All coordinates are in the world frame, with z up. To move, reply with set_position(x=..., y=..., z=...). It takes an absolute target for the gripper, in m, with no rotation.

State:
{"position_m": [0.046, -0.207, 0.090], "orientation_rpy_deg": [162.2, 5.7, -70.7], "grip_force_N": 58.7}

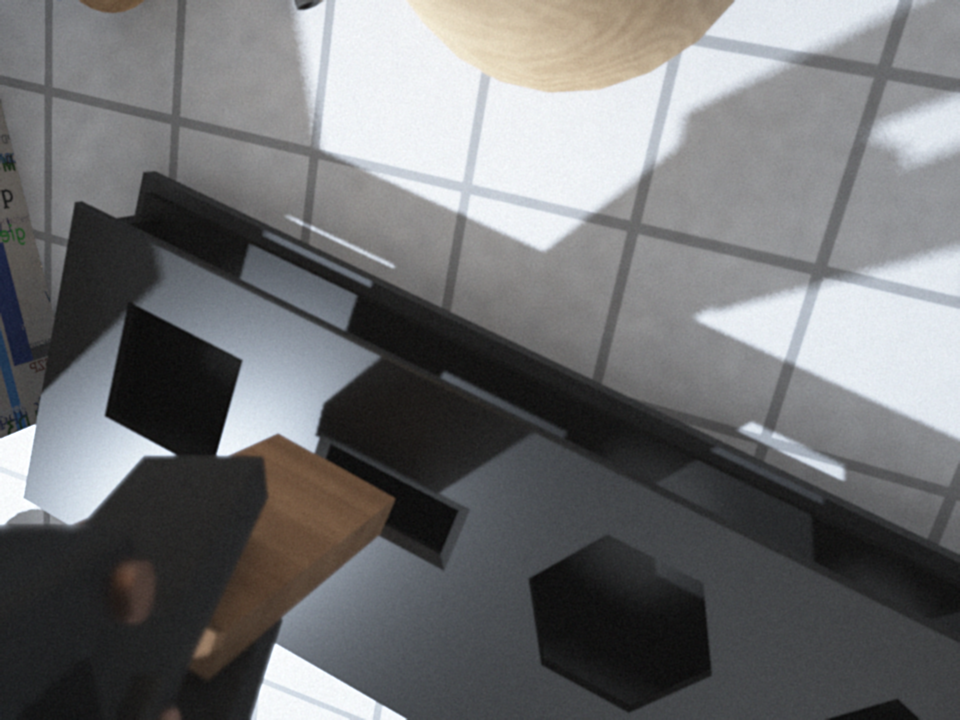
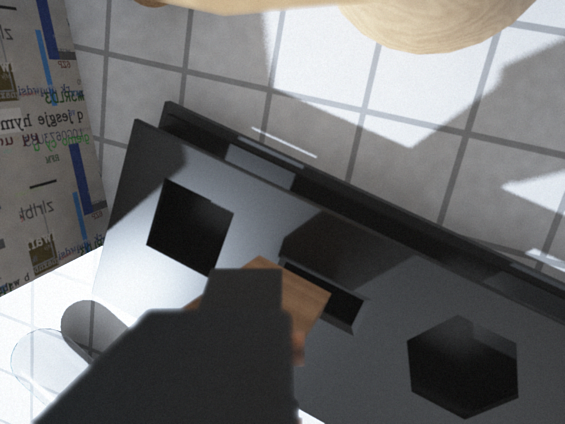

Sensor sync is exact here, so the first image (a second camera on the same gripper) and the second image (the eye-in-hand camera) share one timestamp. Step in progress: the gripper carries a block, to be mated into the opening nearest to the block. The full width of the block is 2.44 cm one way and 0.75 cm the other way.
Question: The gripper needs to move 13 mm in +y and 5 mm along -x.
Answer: set_position(x=0.041, y=-0.194, z=0.090)
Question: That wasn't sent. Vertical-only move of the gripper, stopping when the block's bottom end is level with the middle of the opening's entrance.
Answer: set_position(x=0.046, y=-0.207, z=0.083)
